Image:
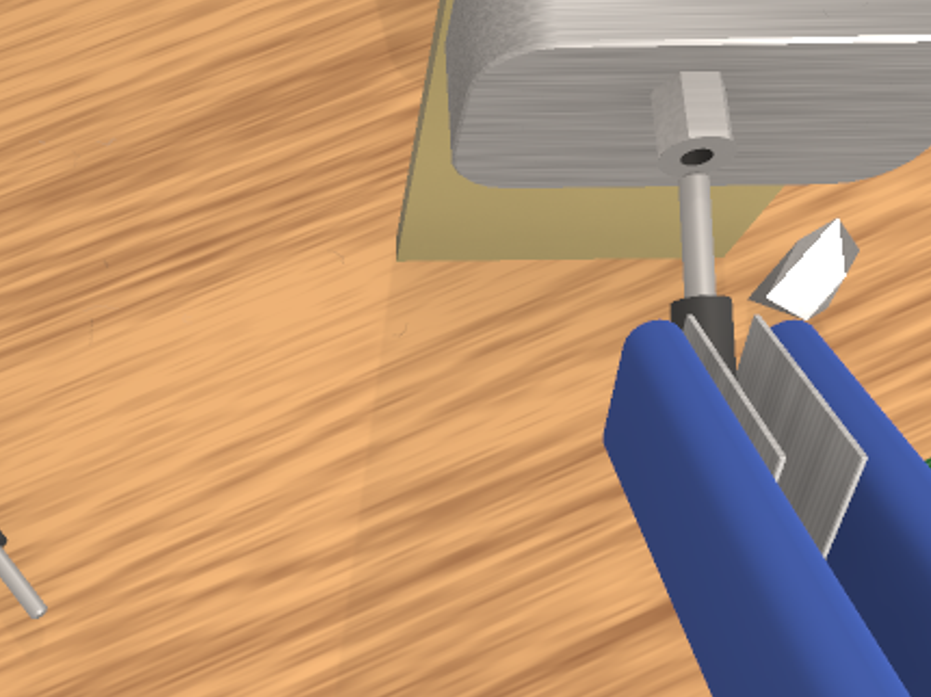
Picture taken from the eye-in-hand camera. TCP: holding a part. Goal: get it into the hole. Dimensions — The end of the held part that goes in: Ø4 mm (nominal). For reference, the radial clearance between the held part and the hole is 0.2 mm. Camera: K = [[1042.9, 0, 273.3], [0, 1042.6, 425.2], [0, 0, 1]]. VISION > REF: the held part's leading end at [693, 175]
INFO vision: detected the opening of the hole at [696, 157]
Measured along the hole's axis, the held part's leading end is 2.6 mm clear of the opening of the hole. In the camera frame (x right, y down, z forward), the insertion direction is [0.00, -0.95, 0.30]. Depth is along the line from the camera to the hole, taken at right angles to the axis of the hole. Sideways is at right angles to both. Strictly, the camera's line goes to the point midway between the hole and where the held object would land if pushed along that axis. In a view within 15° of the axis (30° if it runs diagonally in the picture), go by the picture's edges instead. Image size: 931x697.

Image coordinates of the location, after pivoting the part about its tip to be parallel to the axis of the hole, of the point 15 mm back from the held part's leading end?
[706, 274]

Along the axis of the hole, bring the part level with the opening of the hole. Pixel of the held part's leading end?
[691, 158]

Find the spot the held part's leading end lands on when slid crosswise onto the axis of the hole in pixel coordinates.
[699, 173]

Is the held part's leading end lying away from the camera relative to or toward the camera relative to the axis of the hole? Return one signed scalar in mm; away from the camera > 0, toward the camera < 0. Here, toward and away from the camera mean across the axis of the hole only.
0.1

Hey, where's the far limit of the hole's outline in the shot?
[697, 164]

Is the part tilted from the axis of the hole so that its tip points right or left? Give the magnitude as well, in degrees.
right, 4°

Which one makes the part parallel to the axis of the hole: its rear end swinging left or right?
right

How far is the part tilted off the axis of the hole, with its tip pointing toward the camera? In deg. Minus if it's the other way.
9

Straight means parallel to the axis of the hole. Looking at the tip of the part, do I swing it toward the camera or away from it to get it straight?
Away

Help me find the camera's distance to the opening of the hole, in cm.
16.0 cm

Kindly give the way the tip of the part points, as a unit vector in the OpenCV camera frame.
[0.00, -0.99, 0.13]
